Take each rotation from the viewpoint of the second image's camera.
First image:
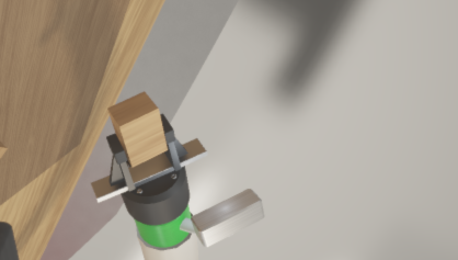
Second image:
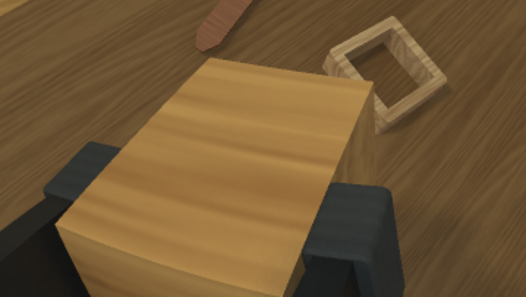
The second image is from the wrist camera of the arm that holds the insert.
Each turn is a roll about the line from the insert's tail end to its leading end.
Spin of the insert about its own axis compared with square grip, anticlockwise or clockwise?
Clockwise

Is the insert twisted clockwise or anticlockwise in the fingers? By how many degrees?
Clockwise, 4°

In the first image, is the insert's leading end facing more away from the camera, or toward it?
Toward
